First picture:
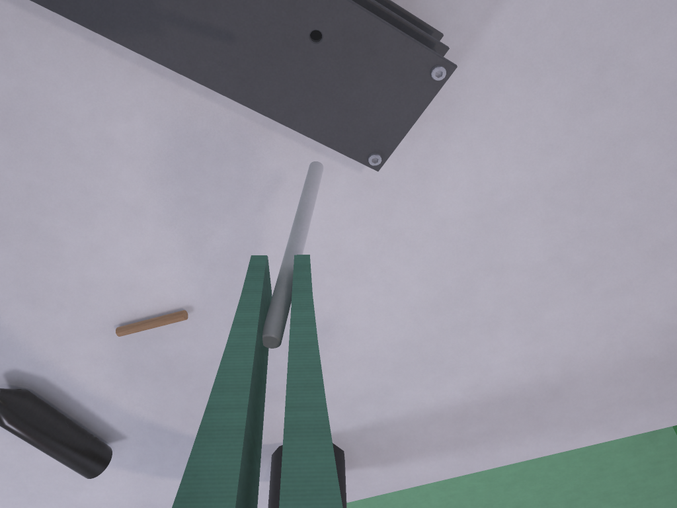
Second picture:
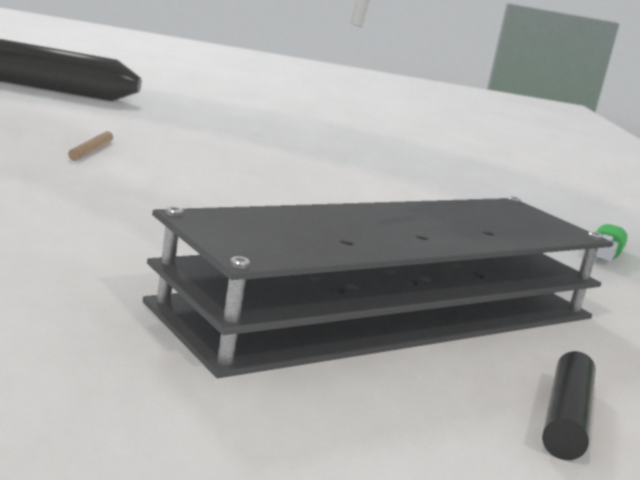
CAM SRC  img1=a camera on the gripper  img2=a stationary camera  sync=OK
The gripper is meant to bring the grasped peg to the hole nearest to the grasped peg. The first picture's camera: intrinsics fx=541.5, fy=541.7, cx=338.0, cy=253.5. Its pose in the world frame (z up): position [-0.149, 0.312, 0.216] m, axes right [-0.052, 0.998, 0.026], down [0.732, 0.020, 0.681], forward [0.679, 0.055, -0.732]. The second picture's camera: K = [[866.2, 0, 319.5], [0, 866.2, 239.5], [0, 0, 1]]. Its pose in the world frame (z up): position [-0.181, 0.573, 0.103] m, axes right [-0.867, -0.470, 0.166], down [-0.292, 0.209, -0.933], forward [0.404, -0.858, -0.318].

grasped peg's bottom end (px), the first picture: [316, 167]
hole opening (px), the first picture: [316, 36]
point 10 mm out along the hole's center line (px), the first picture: [315, 47]
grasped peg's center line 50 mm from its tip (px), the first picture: [286, 282]
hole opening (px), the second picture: [347, 242]
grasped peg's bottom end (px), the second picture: [355, 25]
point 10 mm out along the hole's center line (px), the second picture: [352, 215]
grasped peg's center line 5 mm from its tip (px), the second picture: [360, 10]
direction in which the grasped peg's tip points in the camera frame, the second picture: [-0.26, 0.94, 0.21]
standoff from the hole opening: 72 mm
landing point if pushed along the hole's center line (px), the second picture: [318, 233]
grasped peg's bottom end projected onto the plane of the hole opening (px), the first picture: [317, 64]
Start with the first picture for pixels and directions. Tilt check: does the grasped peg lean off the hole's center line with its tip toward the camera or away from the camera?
away
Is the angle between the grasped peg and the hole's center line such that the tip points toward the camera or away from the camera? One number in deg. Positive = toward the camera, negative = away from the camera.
-2
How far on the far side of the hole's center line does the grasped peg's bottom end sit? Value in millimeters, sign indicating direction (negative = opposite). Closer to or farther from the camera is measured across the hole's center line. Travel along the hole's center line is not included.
11
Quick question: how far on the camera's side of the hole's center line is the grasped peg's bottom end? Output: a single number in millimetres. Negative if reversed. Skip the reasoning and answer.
-11
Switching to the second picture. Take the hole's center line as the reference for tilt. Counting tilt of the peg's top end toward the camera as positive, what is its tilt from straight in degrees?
-6°
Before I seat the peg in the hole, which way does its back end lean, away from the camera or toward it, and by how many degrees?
Away from the camera, by 6 degrees.
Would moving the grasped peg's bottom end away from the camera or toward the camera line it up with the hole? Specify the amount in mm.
toward, 4 mm
